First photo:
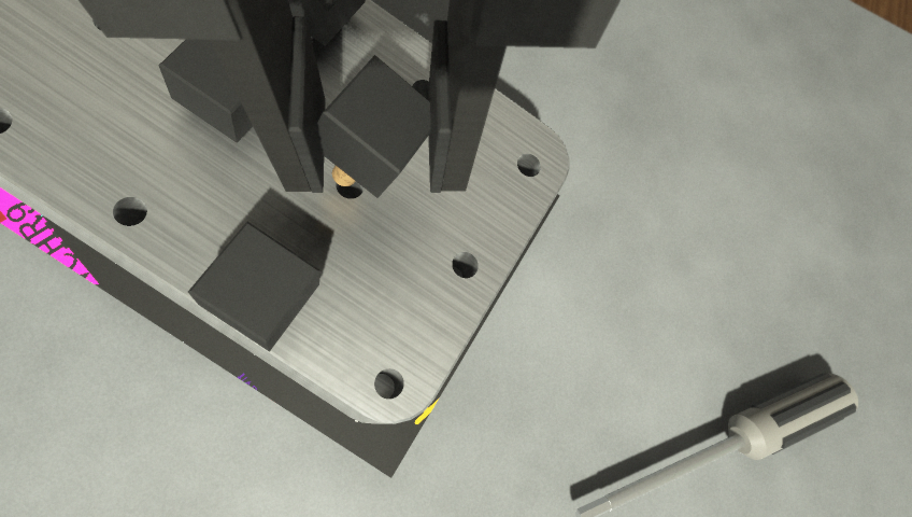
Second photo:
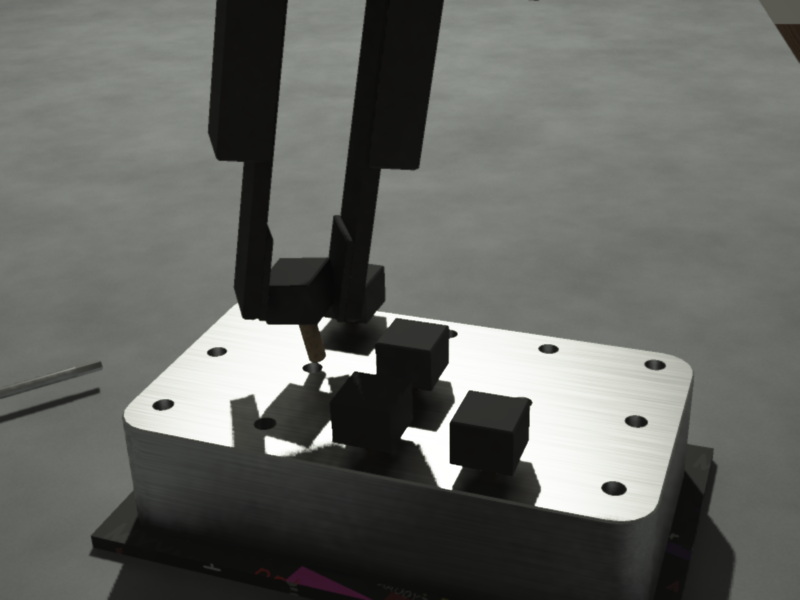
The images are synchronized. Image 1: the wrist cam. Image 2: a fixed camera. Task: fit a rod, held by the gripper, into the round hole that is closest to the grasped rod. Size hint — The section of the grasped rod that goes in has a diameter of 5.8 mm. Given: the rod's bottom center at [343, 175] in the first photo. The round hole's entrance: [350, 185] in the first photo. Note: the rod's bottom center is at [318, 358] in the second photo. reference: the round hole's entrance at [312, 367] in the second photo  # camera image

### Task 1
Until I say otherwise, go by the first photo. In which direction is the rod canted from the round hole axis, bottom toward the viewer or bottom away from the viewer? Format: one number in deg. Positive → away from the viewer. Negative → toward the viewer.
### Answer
-2

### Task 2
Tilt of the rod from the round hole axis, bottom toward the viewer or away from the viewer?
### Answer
toward

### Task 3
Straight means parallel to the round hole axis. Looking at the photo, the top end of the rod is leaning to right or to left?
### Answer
right

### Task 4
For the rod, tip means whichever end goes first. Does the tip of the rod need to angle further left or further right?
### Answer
Further right

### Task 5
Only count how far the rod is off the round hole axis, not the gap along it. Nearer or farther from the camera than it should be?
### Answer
farther

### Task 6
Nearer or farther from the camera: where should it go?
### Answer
nearer

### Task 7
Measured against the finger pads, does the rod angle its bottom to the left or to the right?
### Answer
left

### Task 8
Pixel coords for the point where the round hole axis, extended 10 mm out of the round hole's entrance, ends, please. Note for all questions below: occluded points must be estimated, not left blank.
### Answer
[353, 169]

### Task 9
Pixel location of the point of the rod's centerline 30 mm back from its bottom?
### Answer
[384, 117]

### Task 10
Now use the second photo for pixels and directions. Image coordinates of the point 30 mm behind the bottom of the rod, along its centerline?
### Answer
[294, 277]

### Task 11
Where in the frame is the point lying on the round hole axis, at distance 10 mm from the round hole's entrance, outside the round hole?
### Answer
[310, 340]

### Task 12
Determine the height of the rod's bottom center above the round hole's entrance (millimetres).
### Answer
3.5 mm

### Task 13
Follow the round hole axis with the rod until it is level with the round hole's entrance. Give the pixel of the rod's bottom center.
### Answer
[318, 368]

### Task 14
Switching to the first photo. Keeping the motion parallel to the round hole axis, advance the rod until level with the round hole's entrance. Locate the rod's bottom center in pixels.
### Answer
[342, 181]
